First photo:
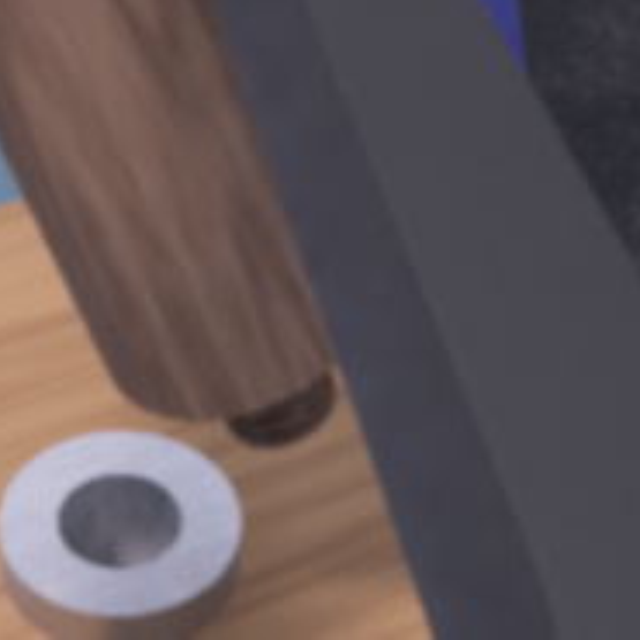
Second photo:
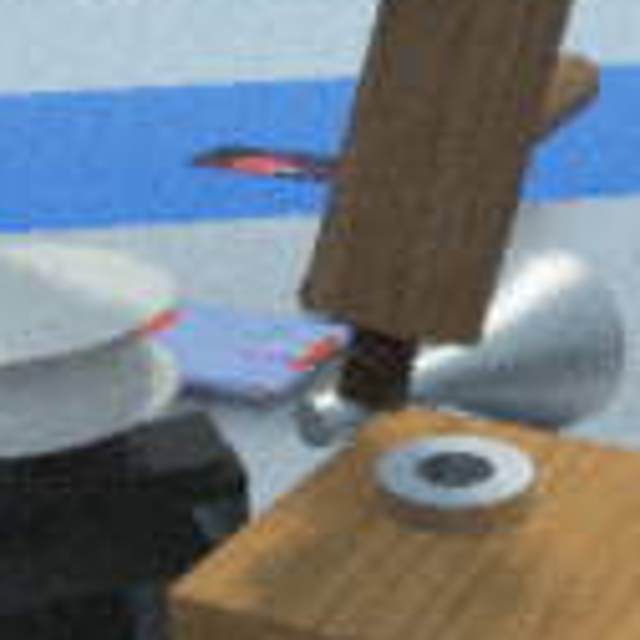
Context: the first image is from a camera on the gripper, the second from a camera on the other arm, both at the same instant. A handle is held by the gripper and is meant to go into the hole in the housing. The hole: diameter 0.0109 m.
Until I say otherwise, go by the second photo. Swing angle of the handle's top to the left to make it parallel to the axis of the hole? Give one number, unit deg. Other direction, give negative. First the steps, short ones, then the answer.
Tip at (368, 403)
50 mm back along its center line: (472, 16)
If it were straight, that would be at (360, 8)
The difference has a component of 112.5 px to the right
At about 8.41 px/mm, that's 112.5 / 8.41 = 13.4 mm
Its top leans asin(13.4 / 50) = 16° that way, so its tip points to the left
Answer: 16

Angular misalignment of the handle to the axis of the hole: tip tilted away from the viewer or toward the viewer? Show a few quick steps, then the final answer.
If it were straight, the handle would be seen about 66° from end-on
It's seen about 78° from end-on
Its top leans 78 - 66 = 12° away from the viewer, so its tip points toward the viewer
Answer: toward

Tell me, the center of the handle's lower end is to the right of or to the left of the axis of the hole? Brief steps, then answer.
Tip at (368, 403), hole at (455, 469)
Gap along the axis ≈ 13.4 mm
Pushed straight in, it lands at (370, 496)
Its miss has a component of 85.5 px to the left
Scale that way ≈ 7.52 px/mm
Offset = 85.5 / 7.52 = 11.4 mm
Answer: left

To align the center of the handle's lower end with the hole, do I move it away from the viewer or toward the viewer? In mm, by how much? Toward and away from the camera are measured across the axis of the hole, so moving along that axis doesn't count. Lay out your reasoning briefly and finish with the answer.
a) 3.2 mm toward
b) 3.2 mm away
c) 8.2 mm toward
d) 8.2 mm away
The second photo: tip at (368, 403), hole at (455, 469)
The first photo: tip at (282, 408), hole at (119, 520)
Let g be the gap along the axis, d the offset away from the second photo's camera, and s the offset to the right in the second photo
s ≈ -11.4 mm
In the second photo it looks 8.3 mm out along the axis: 0.9 g + 0.45 d + 0.01 s = 8.3
In the first photo it looks 8.7 mm out along the axis: 0.69 g - 0.56 d + 0.45 s = 8.7
Solving: g = 13.4 mm, d = -8.2 mm
Answer: d

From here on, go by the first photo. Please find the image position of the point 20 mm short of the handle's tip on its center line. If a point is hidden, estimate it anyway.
(202, 232)

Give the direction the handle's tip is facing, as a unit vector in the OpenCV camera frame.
[0.35, 0.83, 0.44]

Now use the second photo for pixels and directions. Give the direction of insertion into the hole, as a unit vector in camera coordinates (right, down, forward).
[0.02, 0.93, 0.36]

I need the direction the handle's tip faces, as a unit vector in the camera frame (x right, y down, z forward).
[-0.25, 0.95, 0.17]

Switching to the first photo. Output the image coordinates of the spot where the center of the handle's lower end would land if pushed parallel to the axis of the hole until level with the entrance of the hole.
(280, 524)
